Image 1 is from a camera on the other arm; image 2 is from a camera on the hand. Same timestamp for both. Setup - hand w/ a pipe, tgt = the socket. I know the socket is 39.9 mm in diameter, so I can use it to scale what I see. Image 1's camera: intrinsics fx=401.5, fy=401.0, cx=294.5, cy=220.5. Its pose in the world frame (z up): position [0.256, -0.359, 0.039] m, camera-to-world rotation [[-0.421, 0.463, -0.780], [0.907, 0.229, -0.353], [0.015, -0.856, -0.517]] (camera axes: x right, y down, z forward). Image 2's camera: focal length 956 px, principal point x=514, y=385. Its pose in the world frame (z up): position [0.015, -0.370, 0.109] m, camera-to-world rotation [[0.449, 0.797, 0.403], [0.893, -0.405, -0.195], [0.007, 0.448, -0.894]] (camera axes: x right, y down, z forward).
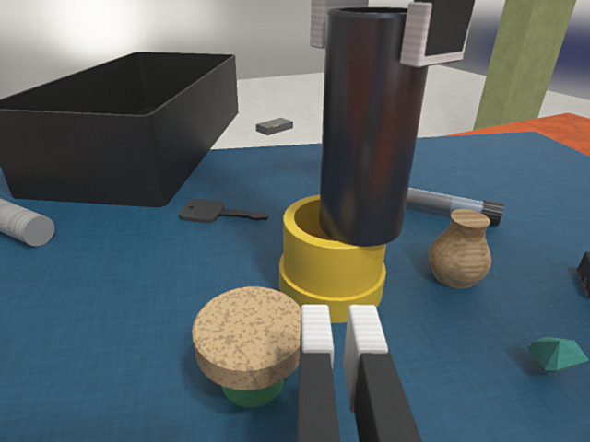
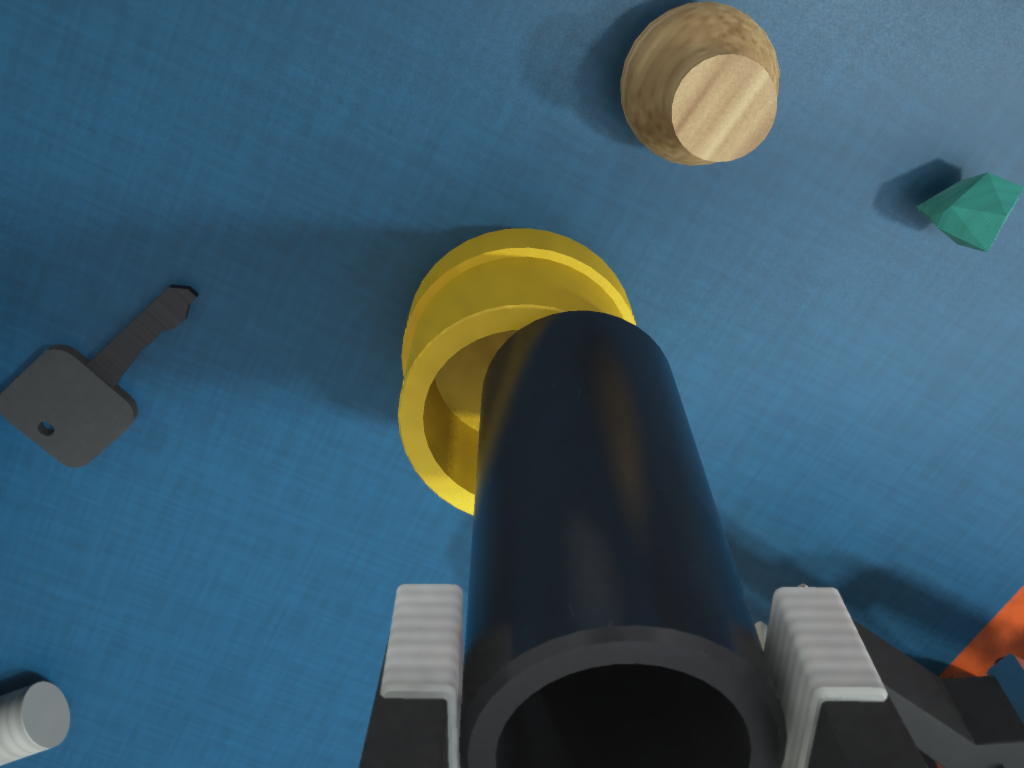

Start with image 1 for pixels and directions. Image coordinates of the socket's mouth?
x=335, y=217
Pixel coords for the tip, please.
x=359, y=223
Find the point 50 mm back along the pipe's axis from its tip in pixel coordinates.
x=370, y=116
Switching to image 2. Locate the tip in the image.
x=578, y=399
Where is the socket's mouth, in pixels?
x=523, y=421
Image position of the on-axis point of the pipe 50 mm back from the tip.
x=597, y=557
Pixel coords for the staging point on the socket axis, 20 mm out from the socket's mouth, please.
x=525, y=475
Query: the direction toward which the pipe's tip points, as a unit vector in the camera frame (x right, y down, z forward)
[0.00, -0.46, 0.89]
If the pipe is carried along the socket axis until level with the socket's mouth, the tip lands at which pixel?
x=578, y=398
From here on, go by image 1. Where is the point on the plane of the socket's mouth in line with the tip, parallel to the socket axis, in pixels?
x=359, y=224
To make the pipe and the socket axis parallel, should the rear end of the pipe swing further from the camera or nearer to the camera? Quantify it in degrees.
0 deg
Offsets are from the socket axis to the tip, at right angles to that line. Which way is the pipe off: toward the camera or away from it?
Toward the camera, 3.5 mm.
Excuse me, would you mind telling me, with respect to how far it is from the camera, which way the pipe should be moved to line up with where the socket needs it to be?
Farther from the camera
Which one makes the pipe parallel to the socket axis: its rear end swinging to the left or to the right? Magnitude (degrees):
Right, 1 deg
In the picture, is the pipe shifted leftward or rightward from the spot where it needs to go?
It's shifted rightward.
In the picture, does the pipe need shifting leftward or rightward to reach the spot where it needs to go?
It needs shifting leftward.
